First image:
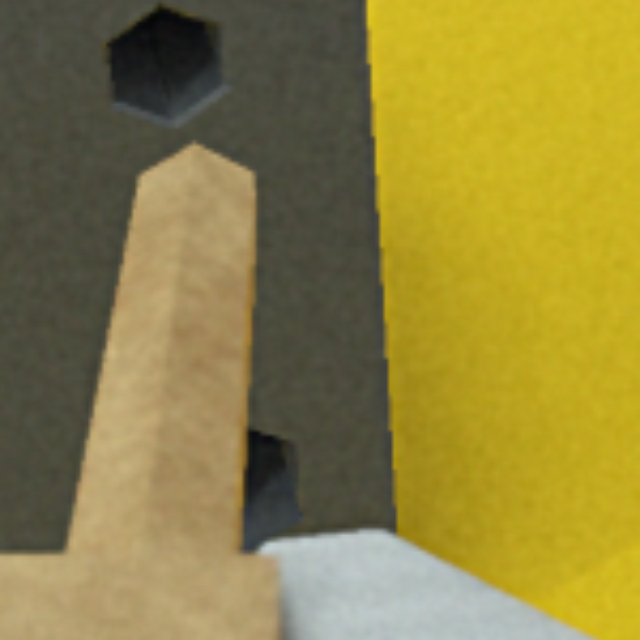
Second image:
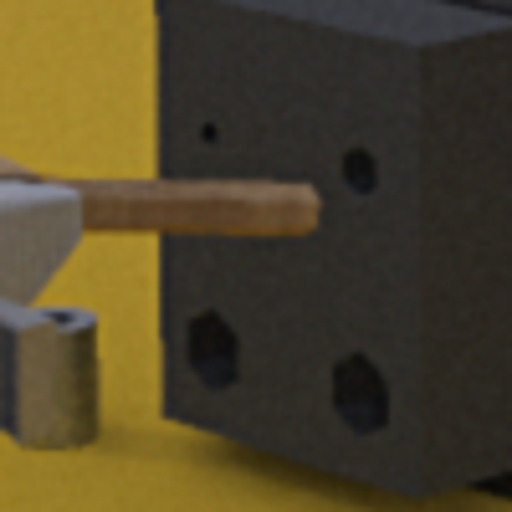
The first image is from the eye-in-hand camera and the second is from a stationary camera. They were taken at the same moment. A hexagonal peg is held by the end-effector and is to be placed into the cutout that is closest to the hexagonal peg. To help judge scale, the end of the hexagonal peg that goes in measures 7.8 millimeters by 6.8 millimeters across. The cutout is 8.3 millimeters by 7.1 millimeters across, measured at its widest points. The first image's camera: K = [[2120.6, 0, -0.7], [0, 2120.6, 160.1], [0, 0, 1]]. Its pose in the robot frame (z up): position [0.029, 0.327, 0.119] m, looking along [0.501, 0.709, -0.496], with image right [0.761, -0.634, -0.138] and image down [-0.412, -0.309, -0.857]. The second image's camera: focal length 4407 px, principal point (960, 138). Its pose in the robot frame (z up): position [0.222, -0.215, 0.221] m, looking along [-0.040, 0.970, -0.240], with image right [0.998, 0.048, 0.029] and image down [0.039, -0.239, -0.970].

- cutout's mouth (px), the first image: (167, 67)
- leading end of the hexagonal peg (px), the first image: (198, 202)
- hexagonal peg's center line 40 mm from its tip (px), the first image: (155, 557)
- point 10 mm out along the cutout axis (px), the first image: (189, 143)
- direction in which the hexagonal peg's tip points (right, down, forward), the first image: [0.13, -0.36, 0.92]
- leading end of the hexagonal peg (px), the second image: (307, 209)
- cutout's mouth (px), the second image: (358, 172)
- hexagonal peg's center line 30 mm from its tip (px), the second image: (131, 206)
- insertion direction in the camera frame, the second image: [0.63, -0.17, 0.76]
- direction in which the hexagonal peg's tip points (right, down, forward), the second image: [0.74, 0.03, 0.67]
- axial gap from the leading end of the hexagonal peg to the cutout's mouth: 10.5 mm
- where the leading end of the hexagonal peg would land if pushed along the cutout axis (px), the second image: (359, 196)
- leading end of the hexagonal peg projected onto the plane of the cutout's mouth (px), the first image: (174, 118)
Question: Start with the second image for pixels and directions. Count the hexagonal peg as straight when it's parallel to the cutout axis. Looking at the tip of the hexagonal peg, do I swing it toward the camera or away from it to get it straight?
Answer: Away
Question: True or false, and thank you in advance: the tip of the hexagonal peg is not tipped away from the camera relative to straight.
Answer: True
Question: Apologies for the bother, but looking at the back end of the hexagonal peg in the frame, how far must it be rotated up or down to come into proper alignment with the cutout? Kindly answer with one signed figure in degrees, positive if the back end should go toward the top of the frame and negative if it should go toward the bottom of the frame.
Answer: -12°
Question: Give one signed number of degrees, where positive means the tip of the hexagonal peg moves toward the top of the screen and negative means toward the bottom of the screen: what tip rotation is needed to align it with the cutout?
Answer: 12
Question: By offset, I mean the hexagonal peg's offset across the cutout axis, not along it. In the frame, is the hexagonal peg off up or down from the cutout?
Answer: down
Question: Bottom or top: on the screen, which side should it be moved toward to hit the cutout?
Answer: top
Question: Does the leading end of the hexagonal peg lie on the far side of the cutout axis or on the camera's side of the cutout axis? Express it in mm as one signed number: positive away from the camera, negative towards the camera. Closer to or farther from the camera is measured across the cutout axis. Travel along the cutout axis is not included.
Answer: 1.2
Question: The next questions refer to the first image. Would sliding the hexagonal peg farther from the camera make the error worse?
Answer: Yes
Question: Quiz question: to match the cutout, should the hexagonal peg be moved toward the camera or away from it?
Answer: Toward it
